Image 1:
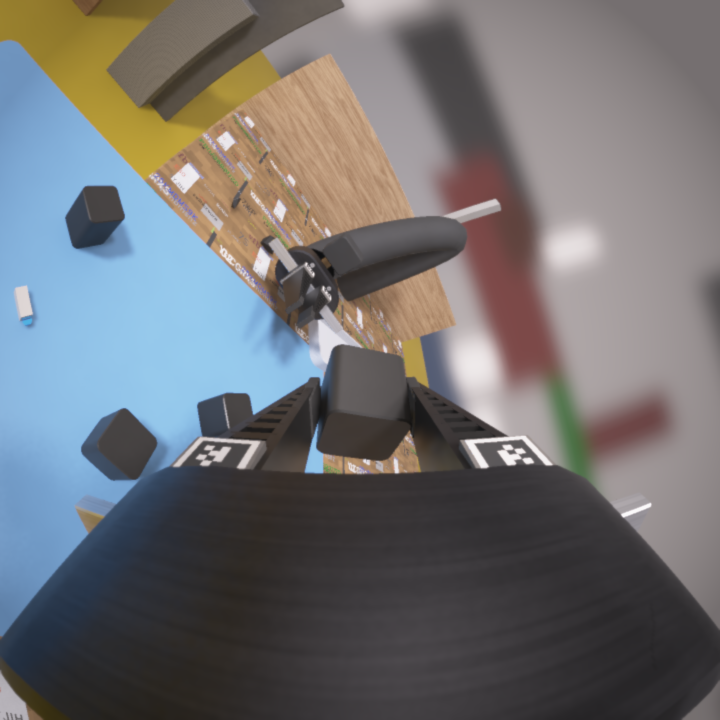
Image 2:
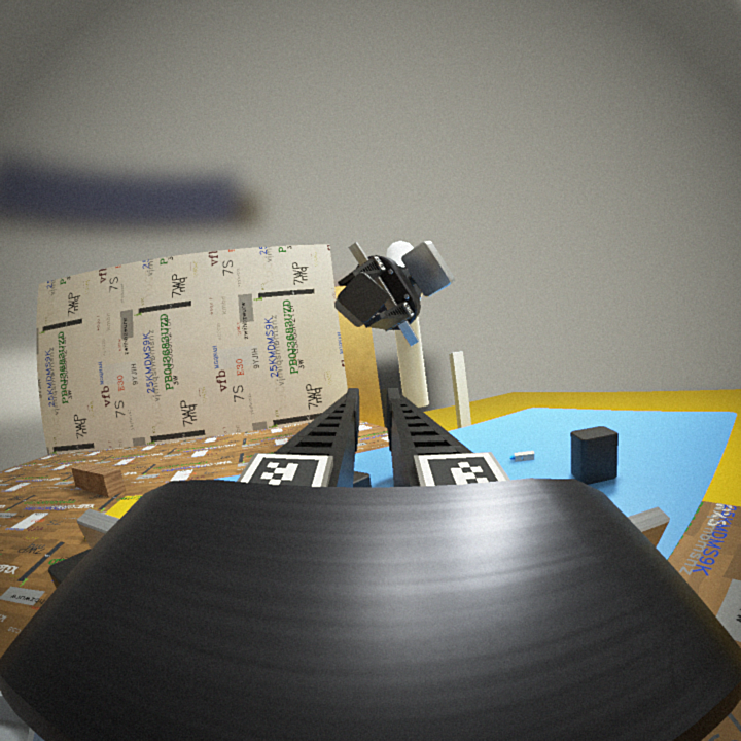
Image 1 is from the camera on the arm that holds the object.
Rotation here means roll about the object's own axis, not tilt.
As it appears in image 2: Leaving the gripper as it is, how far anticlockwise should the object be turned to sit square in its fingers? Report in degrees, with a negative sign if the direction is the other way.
-16
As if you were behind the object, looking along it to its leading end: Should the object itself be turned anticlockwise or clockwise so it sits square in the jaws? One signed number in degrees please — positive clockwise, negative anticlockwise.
-16
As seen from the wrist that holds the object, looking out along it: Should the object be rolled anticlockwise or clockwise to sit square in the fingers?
Anticlockwise
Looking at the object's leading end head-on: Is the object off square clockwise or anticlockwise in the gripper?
Anticlockwise
